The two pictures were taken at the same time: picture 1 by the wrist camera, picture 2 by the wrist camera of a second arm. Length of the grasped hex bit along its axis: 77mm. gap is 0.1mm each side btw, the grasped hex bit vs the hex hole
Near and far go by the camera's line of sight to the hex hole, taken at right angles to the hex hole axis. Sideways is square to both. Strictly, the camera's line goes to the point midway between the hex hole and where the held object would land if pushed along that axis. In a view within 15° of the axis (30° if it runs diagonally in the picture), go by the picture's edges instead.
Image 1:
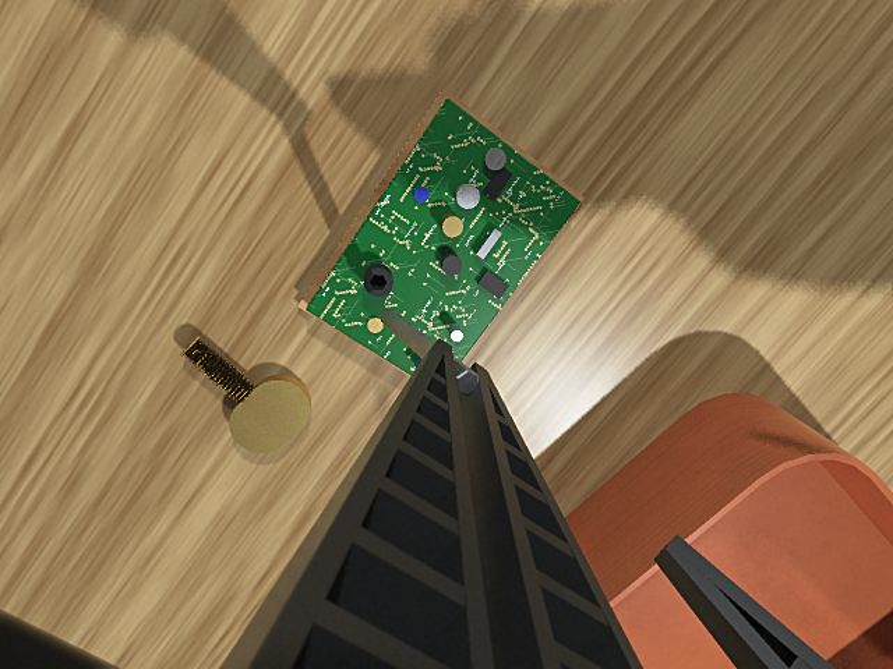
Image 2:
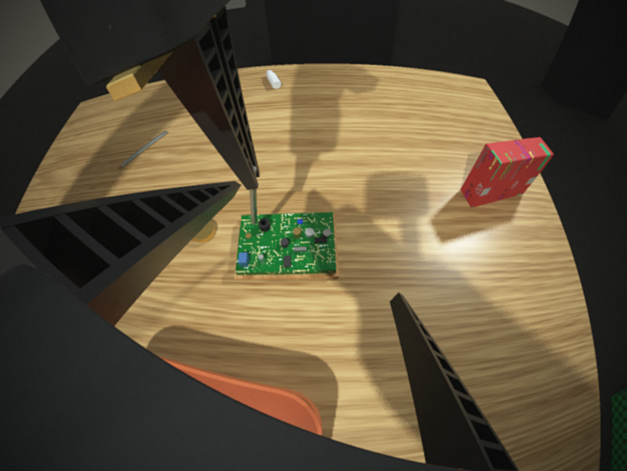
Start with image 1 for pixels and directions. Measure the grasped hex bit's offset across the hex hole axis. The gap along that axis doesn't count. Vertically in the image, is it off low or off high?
Low
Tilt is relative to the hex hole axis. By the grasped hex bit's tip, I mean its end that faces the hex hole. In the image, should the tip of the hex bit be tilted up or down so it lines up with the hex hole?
up
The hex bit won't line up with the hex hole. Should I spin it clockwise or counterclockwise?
Spin it 24° counterclockwise.
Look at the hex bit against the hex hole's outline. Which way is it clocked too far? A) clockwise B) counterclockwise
A
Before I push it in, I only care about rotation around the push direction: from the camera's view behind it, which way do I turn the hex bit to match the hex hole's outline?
Counterclockwise
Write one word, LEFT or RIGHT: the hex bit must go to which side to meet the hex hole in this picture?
LEFT
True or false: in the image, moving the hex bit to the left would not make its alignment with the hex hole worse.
True
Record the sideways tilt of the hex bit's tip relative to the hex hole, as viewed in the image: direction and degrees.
Left, 11°
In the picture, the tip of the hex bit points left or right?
left
